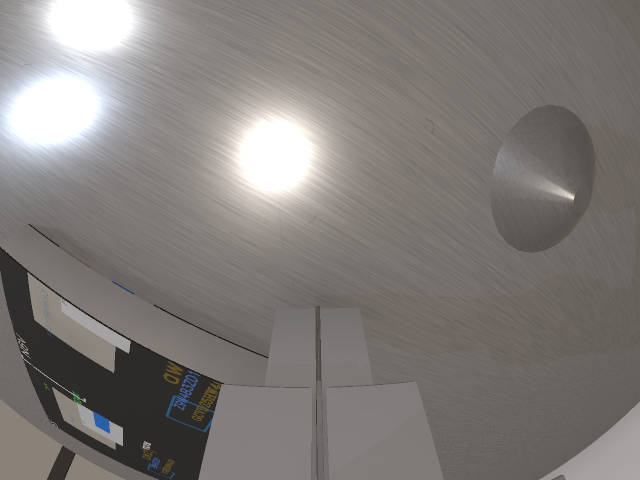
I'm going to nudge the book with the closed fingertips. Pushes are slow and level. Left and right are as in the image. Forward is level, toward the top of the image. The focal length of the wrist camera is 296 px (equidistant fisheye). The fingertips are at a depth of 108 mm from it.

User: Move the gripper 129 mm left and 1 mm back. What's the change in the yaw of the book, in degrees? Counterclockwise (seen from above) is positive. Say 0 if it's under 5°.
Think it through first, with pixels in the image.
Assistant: The push goes from (317, 326) to (62, 308).
In the image, it goes mostly left.
The center of mass is at (118, 410).
The push's line passes above the center of mass.
Pushing left, above the center of mass, turns it counterclockwise.
Answer: 22
